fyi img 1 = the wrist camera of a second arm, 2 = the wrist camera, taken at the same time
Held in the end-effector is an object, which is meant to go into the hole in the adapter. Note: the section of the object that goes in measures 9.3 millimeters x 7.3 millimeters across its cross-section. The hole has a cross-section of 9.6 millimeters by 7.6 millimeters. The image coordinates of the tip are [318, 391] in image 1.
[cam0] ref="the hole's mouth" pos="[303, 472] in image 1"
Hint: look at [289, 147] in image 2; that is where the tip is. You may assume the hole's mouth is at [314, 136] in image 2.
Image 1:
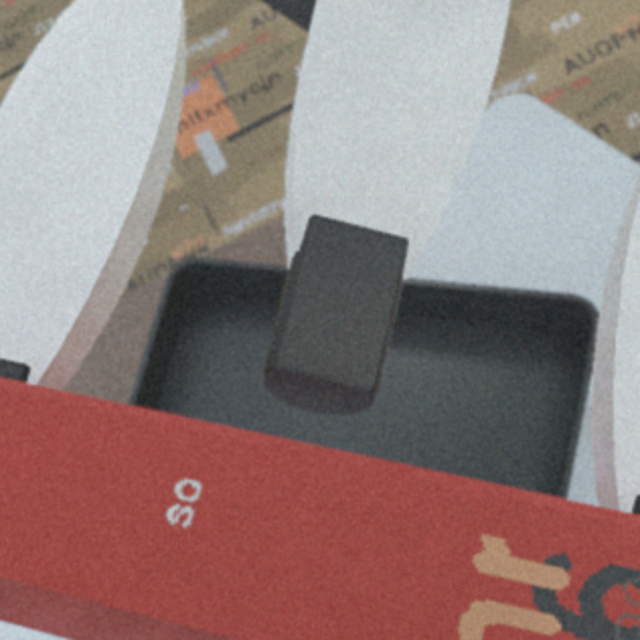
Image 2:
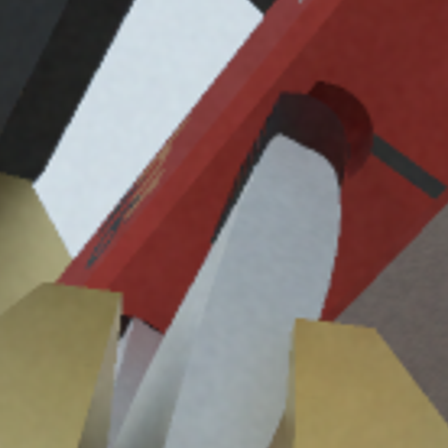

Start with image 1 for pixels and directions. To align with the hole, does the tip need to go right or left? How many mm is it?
right, 0.6 mm
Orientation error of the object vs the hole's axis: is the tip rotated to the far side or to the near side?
far side
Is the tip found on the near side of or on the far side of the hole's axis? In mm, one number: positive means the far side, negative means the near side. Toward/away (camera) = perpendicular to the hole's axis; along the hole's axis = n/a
-2.4
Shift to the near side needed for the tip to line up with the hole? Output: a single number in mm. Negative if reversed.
-2.4
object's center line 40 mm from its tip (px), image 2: [203, 408]
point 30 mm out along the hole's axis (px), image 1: [387, 172]
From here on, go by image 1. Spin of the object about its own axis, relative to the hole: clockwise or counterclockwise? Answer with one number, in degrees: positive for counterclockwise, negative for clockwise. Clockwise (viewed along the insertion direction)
+11
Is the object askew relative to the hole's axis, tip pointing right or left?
right
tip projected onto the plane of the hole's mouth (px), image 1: [299, 458]
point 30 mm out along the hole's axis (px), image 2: [291, 330]
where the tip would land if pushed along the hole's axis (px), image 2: [293, 116]
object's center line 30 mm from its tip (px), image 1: [393, 73]
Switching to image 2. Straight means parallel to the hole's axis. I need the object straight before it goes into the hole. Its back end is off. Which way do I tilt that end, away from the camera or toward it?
Away from the camera.
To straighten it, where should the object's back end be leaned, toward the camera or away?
It should be leaned away from the camera.
